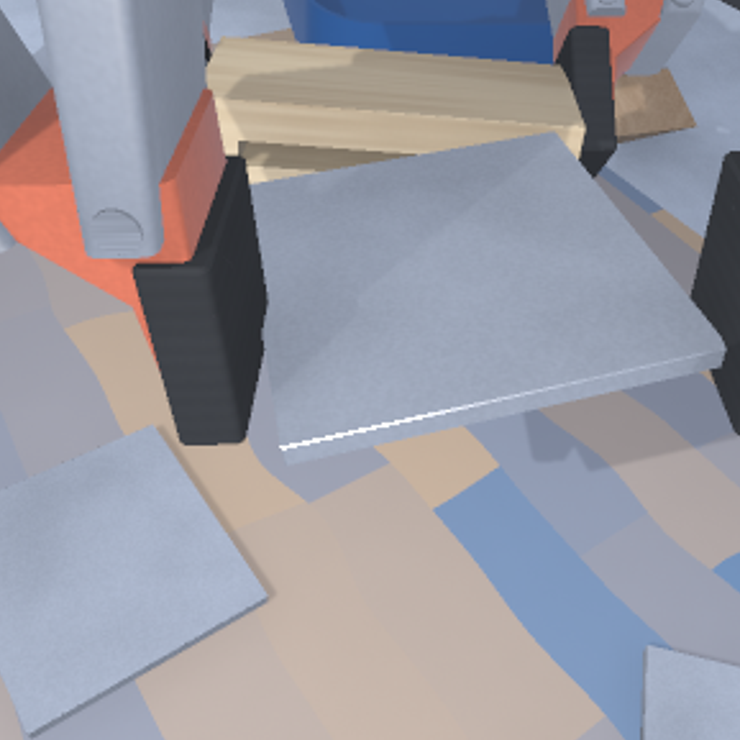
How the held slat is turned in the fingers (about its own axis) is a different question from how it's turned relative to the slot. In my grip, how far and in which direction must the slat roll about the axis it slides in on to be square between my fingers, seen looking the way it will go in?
3° clockwise
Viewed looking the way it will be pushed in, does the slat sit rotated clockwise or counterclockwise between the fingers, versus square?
counterclockwise
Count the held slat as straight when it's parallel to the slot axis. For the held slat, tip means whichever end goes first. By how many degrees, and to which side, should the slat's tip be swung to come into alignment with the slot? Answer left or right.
13 degrees, right
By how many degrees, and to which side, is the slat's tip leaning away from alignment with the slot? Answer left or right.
13 degrees, left
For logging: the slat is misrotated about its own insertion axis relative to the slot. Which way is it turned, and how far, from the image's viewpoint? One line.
counterclockwise 9 degrees
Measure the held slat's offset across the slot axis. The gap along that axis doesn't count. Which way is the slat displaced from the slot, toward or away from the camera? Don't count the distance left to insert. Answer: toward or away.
toward
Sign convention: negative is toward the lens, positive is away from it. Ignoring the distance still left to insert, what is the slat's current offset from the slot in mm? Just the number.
-3.1
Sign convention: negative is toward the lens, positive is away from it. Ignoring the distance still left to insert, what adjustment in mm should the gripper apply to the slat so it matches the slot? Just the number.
3.1
